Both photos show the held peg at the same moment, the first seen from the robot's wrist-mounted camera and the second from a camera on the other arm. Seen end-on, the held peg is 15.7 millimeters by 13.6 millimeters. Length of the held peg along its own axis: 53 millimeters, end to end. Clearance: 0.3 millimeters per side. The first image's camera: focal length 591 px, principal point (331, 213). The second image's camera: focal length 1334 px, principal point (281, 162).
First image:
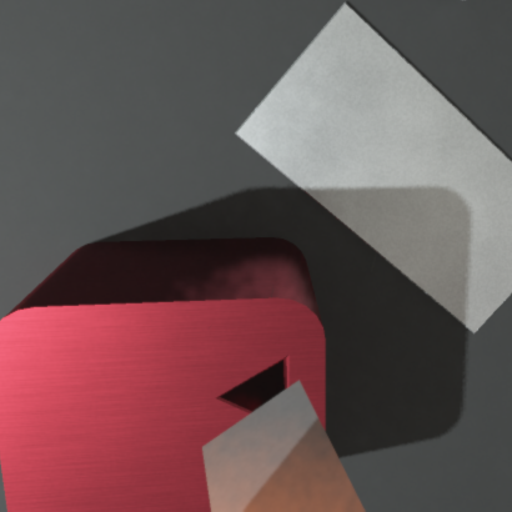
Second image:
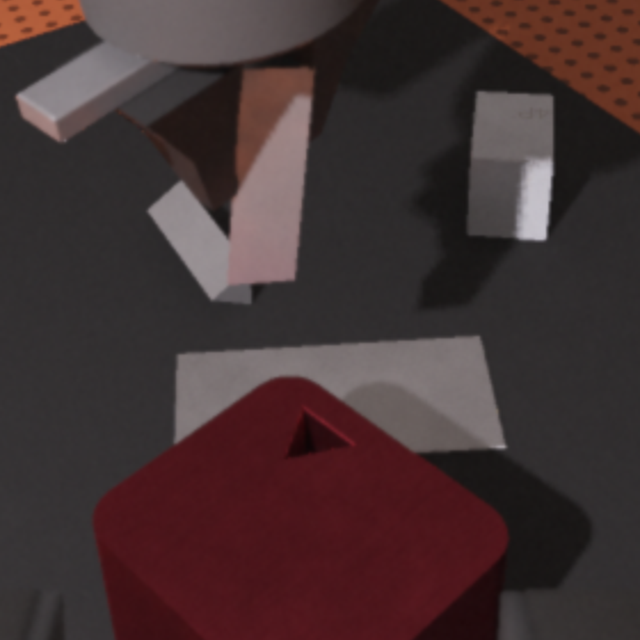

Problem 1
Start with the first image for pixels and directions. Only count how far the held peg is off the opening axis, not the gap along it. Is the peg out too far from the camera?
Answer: No

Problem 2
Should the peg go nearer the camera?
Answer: No
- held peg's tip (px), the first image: (268, 436)
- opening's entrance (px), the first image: (264, 395)
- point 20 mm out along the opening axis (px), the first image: (265, 452)
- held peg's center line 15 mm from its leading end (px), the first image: (292, 507)
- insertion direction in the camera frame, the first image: [-0.12, -0.23, 0.97]
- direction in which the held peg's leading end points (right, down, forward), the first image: [-0.29, -0.21, 0.94]
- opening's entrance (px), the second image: (313, 436)
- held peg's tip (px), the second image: (256, 271)
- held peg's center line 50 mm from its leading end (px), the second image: (271, 73)
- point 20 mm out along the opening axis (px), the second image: (311, 376)
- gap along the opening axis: 41.3 mm
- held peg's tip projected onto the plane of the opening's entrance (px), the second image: (265, 398)
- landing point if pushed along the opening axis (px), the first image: (265, 319)

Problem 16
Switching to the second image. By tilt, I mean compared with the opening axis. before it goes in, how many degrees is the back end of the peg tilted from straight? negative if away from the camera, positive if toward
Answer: -7°

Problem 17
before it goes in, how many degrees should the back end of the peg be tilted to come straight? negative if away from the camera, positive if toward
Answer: +7°

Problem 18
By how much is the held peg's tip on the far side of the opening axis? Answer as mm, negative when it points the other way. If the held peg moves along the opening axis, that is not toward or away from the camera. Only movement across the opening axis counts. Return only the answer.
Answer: 13.5

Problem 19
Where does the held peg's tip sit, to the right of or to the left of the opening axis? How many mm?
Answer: left, 11.1 mm

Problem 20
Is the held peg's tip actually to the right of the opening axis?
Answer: no
